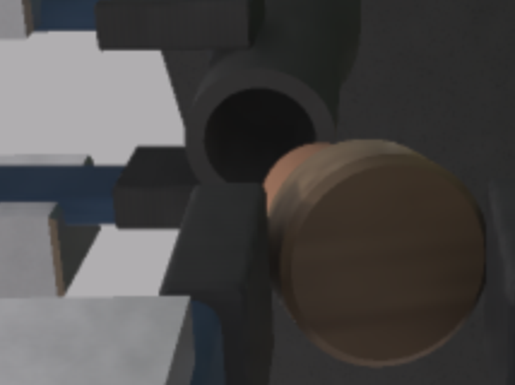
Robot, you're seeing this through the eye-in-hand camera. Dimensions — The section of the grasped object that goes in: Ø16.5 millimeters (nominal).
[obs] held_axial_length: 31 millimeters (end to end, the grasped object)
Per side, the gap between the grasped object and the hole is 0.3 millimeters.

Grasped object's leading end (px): (319, 202)
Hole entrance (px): (260, 141)
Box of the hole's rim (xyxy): [204, 88, 316, 193]
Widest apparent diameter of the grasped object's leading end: 120 px
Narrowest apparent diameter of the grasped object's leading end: 113 px
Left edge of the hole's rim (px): (204, 132)
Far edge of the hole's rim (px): (252, 192)
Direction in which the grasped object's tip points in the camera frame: [-0.25, -0.18, 0.95]
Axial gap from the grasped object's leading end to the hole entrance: 31.5 mm
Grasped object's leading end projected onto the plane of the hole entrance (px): (326, 119)
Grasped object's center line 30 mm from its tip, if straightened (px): (309, 314)

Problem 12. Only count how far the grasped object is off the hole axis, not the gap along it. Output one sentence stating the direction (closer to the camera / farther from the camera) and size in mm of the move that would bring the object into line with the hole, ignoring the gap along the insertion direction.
Move it 5.1 mm farther from the camera.

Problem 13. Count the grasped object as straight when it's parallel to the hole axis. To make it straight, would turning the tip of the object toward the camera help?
Yes

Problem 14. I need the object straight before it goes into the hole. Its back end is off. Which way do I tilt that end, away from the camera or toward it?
Away from the camera.

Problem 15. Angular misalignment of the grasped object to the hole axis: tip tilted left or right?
Left

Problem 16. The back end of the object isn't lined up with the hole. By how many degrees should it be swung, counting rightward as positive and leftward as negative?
-14°
